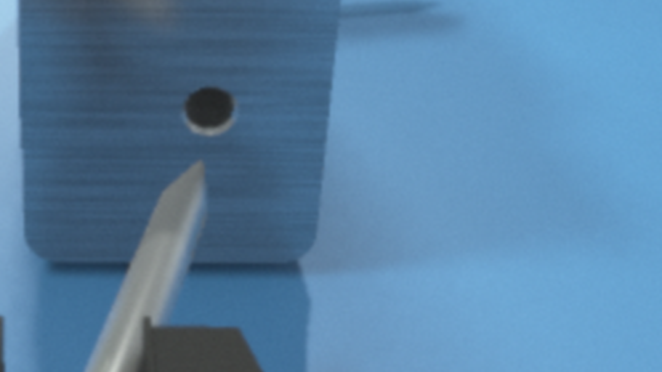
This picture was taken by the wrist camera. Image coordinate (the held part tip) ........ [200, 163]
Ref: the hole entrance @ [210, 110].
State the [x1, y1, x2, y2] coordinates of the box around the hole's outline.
[185, 90, 234, 131]
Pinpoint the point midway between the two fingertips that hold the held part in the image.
[72, 364]
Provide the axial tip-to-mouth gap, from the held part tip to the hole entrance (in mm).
14.7 mm
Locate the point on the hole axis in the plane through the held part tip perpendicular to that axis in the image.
[229, 191]
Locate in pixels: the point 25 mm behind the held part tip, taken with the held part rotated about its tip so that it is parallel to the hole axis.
[241, 364]
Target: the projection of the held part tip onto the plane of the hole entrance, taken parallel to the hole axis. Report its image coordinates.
[184, 85]
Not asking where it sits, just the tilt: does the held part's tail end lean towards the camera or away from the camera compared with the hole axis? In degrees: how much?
towards, 7 degrees
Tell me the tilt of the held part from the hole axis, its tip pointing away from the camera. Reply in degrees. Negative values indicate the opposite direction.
7
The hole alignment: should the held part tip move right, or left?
right
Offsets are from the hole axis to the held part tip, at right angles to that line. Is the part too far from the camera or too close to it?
Too close to the camera, by 4.4 mm.
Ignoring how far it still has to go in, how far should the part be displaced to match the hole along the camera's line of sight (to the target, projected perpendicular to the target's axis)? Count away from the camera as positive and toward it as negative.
+4.4 mm
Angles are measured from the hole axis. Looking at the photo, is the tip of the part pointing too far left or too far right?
It's pointing too far right.
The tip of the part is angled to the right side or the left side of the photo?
It is angled to the right side.
